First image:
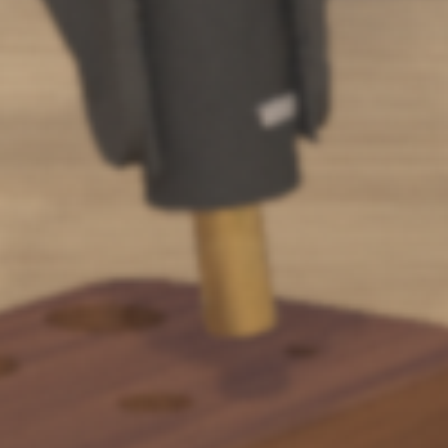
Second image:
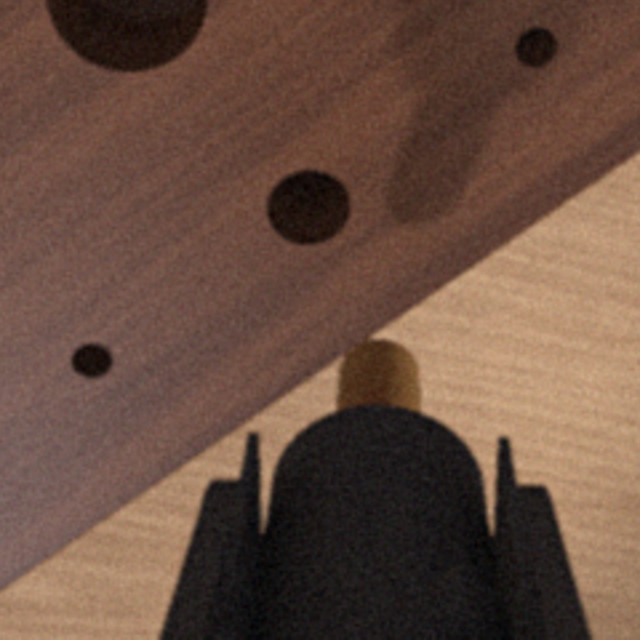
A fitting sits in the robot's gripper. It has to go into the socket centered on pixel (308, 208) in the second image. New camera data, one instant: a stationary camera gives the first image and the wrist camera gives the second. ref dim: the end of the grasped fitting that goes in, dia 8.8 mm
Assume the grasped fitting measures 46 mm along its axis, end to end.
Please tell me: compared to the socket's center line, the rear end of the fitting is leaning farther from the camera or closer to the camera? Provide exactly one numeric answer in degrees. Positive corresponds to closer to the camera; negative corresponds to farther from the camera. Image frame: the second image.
2
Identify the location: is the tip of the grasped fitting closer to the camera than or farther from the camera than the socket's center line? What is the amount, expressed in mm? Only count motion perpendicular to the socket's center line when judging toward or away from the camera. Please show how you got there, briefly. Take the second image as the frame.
The second image: tip at (379, 371), socket at (308, 208)
The first image: tip at (241, 326), socket at (156, 402)
Let g be the gap along the axis, d the offset away from the second image's camera, and s the offset to the right in the second image
s ≈ 5.1 mm
In the second image it looks 18.2 mm out along the axis: 0.49 g + 0.87 d - 0.04 s = 18.2
In the first image it looks 9.5 mm out along the axis: 0.97 g - 0.24 d + 0.11 s = 9.5
Solving: g = 12.7 mm, d = 14.0 mm
=> Farther, 14.0 mm
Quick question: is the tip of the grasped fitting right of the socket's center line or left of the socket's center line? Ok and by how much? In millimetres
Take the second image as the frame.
Right, 5.1 mm
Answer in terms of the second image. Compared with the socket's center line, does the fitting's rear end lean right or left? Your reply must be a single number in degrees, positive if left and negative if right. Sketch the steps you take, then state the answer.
Tip at (379, 371)
30 mm back along its center line: (376, 616)
If it were straight, that would be at (424, 620)
The difference has a component of 47.6 px left
At about 12.67 px/mm, that's 47.6 / 12.67 = 3.8 mm
Its rear end leans asin(3.8 / 30) = 7° that way, so its tip points right
=> 7
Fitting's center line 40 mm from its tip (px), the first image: (201, 16)
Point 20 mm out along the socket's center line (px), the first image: (156, 250)
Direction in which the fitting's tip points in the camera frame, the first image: [0.09, 0.97, 0.24]
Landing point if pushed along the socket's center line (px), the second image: (366, 302)
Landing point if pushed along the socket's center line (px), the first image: (241, 423)
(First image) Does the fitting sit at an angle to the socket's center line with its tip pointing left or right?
Right
